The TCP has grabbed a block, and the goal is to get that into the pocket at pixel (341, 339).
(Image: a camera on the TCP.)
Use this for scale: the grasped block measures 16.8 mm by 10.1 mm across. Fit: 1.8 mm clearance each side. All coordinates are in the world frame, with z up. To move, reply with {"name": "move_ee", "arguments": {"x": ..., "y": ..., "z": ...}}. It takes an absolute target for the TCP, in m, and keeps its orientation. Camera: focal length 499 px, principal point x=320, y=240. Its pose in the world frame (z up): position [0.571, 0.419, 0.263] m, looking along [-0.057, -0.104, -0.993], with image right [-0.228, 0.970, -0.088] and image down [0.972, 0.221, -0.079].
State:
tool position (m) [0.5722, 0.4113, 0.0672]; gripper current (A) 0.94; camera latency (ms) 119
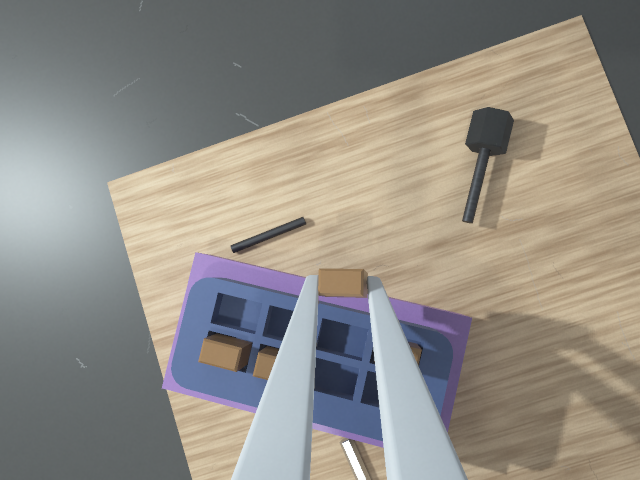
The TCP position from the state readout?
[0.5722, 0.4113, 0.0672]

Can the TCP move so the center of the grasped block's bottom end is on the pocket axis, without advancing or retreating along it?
{"name": "move_ee", "arguments": {"x": 0.5955, "y": 0.4139, "z": 0.0672}}

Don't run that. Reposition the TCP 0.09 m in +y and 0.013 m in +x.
{"name": "move_ee", "arguments": {"x": 0.5852, "y": 0.5013, "z": 0.0672}}

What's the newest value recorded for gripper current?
0.94 A
